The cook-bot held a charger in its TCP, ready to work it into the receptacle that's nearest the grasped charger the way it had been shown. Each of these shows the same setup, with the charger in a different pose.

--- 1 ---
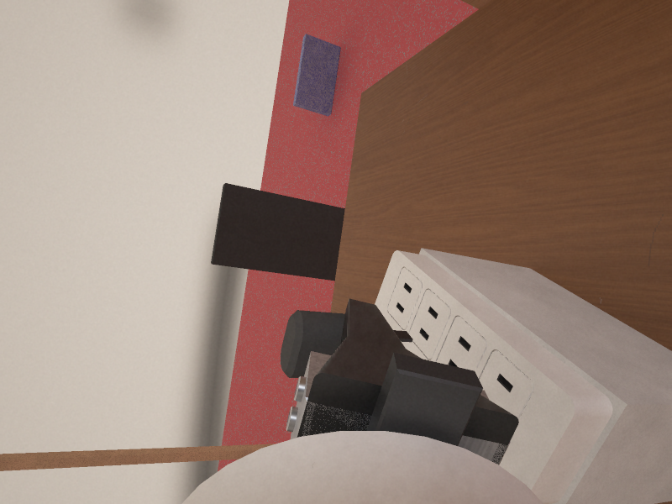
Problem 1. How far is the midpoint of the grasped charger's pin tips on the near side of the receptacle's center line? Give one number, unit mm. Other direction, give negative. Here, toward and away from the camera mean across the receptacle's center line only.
-1.9
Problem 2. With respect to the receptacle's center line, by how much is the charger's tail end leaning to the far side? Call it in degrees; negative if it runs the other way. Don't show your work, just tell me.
3
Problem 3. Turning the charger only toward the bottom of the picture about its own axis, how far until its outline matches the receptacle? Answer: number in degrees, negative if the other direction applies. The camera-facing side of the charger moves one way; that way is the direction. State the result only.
0
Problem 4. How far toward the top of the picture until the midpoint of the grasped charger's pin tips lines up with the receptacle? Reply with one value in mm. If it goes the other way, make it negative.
-1.1
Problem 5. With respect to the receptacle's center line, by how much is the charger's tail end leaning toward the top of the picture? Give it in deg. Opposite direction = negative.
-1
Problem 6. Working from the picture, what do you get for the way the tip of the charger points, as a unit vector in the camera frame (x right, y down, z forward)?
[0.92, 0.12, 0.36]
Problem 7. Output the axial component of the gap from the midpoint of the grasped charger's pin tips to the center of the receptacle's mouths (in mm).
28.0

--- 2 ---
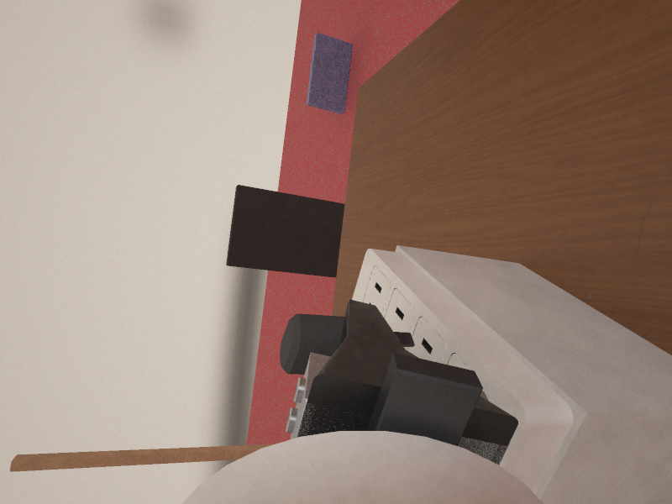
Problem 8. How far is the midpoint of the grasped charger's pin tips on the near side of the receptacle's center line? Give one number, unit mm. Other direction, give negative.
-2.4
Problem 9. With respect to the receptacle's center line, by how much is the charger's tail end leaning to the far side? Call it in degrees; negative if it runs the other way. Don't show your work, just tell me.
3
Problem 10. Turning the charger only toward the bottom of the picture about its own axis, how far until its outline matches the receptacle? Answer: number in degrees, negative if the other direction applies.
-21
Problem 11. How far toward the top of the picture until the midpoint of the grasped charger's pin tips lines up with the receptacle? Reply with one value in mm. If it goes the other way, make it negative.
-3.9
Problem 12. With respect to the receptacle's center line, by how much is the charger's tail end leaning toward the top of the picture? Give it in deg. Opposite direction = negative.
0
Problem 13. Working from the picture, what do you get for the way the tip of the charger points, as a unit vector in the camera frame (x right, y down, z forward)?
[0.94, 0.11, 0.32]
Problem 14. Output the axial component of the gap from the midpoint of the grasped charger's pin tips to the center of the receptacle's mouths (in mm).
6.3

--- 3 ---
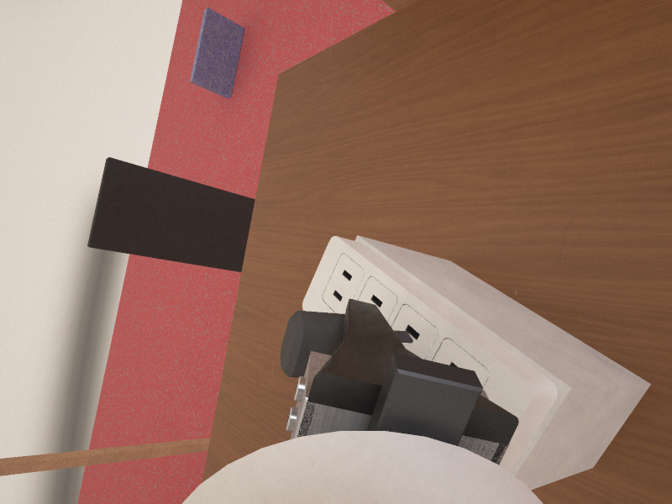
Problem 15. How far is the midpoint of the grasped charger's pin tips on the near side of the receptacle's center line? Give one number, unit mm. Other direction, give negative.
3.1
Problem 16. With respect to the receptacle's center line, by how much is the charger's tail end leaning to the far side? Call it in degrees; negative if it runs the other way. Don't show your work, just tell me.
18
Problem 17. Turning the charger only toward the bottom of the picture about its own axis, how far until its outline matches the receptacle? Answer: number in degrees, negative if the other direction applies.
-4
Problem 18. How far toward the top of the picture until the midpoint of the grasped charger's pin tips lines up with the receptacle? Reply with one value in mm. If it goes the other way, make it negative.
2.1
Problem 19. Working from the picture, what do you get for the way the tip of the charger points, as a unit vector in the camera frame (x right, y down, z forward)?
[0.92, 0.12, 0.36]
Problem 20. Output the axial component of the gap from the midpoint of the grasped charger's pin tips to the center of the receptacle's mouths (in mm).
4.0
